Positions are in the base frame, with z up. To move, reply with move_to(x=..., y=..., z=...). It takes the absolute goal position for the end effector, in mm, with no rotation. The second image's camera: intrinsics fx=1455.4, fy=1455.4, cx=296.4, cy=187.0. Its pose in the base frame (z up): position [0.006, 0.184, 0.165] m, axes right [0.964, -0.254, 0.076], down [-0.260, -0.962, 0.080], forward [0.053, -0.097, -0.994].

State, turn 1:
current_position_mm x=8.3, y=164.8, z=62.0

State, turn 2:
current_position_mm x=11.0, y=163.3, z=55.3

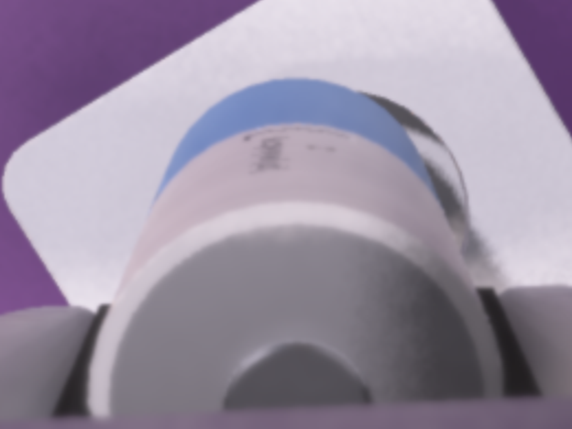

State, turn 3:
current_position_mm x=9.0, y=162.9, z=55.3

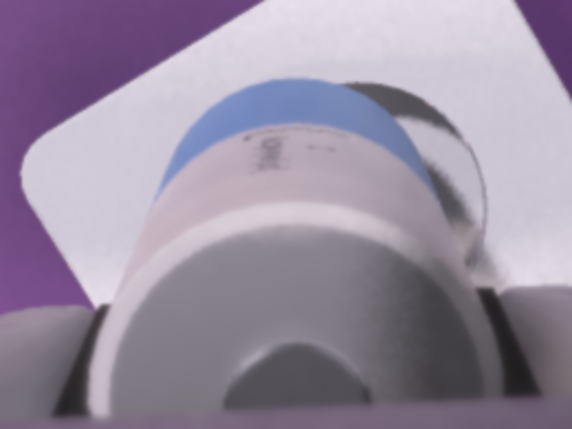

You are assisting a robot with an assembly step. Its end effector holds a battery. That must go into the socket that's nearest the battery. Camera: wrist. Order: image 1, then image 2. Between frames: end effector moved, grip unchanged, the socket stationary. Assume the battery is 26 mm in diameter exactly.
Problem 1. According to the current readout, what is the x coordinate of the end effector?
9.0
